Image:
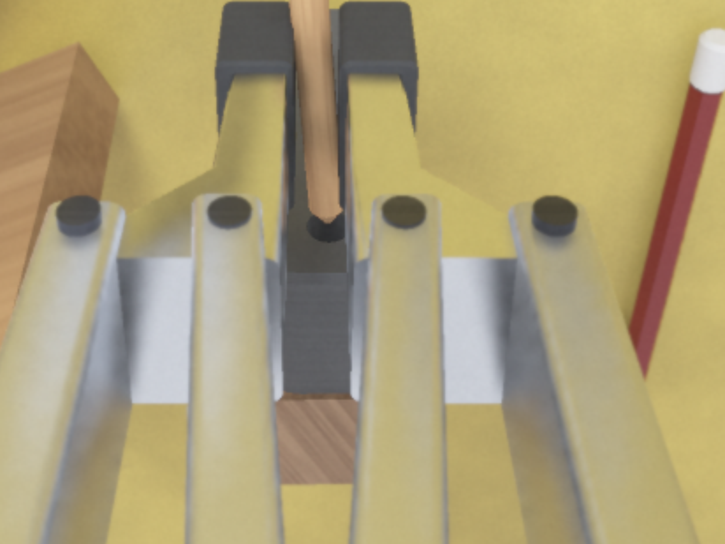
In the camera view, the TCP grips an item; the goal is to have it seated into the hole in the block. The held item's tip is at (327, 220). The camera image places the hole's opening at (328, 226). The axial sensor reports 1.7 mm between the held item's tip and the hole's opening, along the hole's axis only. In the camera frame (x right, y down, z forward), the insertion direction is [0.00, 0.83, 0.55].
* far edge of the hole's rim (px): (328, 210)
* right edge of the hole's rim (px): (350, 226)
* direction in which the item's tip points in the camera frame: [0.07, 0.83, 0.55]
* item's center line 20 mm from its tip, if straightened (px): (328, 113)
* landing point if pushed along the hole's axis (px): (327, 229)
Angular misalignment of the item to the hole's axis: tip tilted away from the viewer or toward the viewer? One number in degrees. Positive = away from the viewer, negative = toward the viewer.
0
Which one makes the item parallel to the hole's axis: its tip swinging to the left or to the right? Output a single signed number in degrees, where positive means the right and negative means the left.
-4
